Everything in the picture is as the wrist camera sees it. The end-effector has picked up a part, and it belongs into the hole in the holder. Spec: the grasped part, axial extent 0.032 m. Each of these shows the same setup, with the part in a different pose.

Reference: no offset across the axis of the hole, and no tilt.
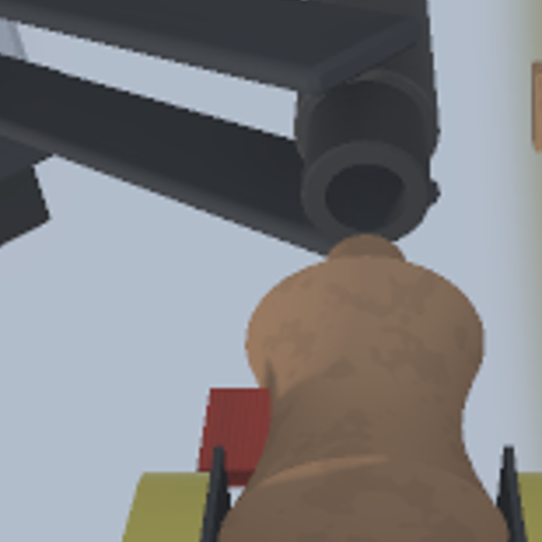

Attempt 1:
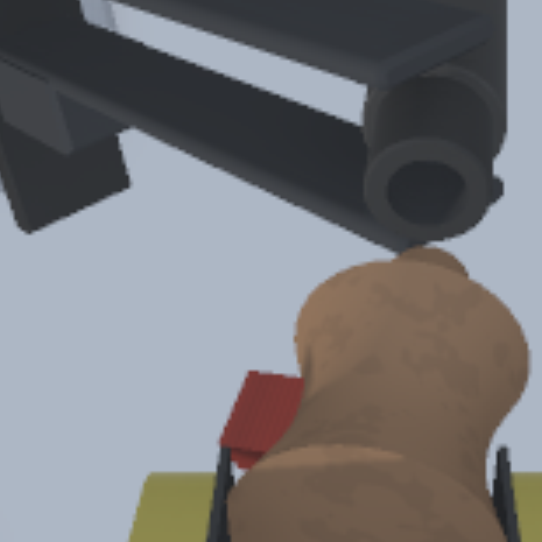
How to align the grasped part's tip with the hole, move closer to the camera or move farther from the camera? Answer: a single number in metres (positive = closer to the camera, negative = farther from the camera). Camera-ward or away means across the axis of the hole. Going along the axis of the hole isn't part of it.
0.0009
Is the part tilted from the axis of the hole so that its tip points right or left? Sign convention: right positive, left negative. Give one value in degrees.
5
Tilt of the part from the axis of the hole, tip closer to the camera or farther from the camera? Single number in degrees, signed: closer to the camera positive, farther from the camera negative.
-4

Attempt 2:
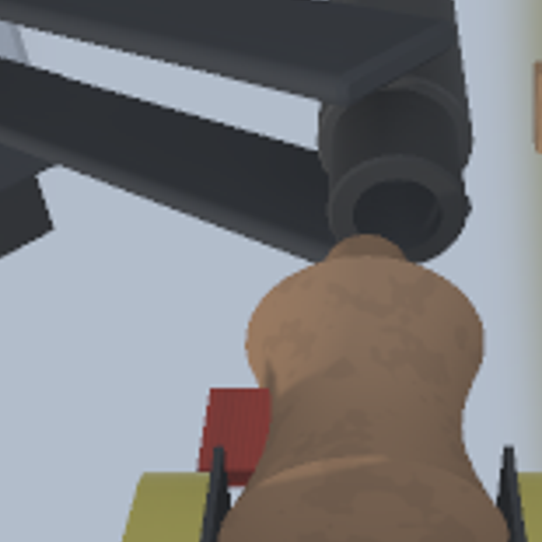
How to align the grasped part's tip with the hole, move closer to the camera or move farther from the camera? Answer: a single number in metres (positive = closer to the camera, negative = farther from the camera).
0.0032
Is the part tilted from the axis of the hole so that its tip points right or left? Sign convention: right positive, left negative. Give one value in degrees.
0
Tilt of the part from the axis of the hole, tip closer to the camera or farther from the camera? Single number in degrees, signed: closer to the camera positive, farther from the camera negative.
0

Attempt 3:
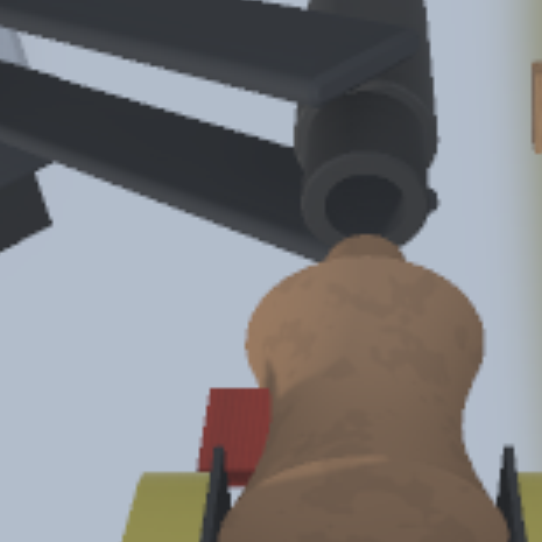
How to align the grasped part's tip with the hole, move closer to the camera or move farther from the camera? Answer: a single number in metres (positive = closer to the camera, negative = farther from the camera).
-0.0015
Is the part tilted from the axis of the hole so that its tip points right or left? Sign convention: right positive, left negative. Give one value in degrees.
0
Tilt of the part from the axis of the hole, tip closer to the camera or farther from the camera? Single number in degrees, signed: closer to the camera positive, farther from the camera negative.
0

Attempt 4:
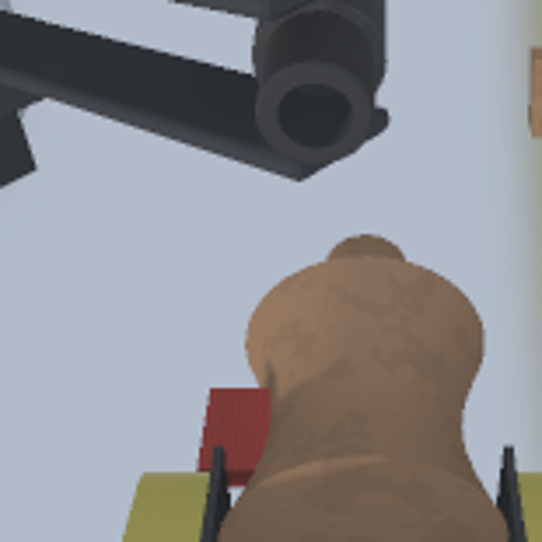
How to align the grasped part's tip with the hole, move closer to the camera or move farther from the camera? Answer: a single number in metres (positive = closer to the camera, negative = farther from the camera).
0.0009
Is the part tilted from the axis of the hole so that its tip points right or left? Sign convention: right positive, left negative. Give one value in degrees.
0
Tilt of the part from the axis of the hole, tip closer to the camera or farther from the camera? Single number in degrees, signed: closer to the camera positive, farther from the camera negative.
-1

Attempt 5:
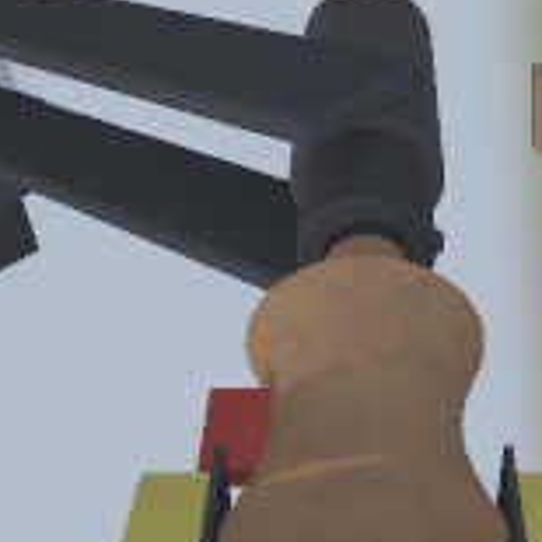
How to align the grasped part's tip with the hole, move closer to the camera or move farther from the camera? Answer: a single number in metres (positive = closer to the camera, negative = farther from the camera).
0.0000
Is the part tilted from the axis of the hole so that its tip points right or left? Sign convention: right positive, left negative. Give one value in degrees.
0
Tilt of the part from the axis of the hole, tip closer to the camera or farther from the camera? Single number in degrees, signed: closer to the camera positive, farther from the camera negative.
0

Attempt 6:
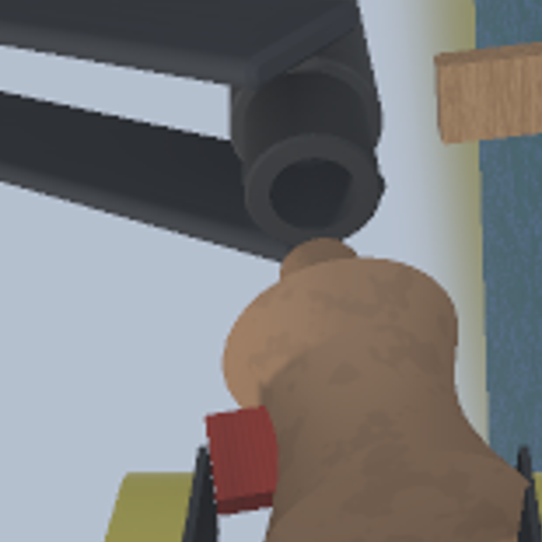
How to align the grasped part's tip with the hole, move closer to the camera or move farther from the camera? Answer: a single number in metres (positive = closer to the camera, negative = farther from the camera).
0.0037
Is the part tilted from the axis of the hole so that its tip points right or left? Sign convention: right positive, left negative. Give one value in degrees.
-7
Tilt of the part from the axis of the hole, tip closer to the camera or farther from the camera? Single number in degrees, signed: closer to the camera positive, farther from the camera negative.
0

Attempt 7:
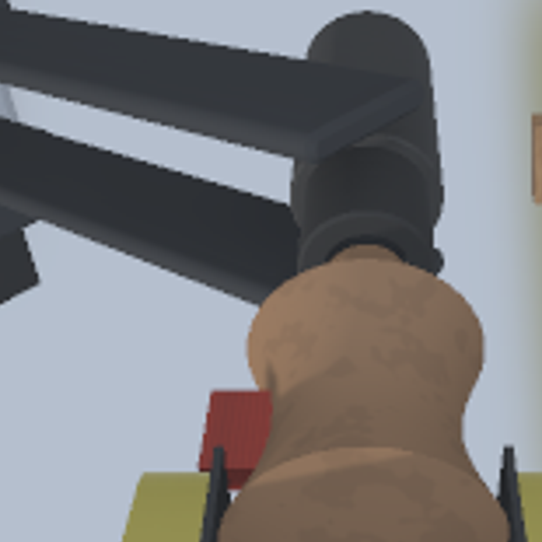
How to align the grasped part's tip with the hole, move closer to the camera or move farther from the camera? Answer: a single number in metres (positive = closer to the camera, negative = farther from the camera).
-0.0003
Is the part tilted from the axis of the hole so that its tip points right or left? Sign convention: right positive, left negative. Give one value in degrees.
0
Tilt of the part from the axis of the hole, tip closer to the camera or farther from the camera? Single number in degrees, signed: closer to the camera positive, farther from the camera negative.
0
